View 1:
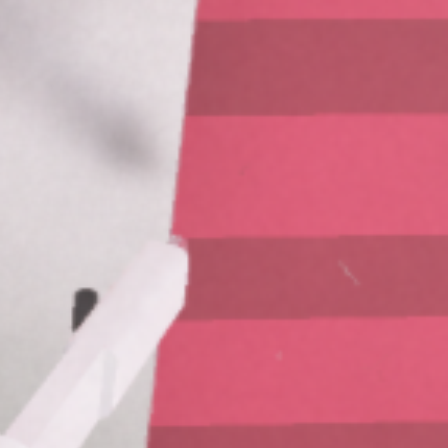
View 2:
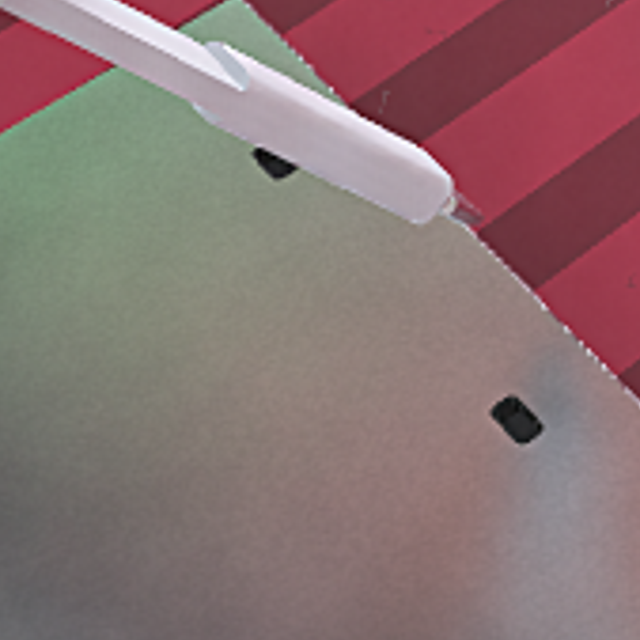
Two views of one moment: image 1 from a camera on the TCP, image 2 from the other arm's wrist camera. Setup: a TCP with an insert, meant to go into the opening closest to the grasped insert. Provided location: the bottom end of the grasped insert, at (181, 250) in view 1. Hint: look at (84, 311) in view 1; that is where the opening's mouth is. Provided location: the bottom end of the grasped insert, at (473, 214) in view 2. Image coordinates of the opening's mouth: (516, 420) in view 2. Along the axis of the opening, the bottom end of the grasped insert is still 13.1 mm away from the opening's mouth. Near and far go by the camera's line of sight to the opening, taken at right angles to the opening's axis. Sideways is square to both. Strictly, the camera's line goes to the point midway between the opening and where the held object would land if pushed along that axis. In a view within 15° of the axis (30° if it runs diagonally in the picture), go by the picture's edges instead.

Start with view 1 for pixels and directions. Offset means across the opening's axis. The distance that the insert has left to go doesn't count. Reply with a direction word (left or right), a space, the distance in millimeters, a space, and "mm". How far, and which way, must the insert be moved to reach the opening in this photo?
left 14.3 mm
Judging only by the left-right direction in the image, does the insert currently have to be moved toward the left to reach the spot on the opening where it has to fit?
Yes
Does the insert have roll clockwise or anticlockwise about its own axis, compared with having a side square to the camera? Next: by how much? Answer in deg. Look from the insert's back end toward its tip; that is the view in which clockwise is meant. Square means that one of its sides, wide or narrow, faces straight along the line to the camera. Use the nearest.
anticlockwise, 25.2°
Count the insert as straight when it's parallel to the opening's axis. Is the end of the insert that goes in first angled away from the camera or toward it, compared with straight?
away
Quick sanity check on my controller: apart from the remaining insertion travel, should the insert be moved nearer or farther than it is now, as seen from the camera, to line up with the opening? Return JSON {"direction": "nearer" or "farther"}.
{"direction": "farther"}
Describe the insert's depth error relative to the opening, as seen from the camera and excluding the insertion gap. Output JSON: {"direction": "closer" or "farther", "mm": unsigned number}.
{"direction": "closer", "mm": 14.0}
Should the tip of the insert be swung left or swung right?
It should be swung left.
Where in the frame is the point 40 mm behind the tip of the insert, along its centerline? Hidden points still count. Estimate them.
(75, 397)
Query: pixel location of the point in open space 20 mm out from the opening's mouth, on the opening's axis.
(94, 387)
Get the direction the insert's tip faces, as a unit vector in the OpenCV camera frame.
[0.35, -0.45, 0.82]
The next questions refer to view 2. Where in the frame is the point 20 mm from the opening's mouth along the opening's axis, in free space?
(444, 312)
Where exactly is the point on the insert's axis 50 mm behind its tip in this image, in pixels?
(88, 17)
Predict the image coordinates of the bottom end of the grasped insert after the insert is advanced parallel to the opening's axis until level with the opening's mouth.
(517, 285)
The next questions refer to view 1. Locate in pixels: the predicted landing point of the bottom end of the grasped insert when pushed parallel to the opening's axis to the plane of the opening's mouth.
(170, 206)
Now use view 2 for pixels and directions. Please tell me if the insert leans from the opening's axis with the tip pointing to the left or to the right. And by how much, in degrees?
right, 23.3°
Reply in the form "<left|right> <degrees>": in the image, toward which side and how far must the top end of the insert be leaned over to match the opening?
right 23.3
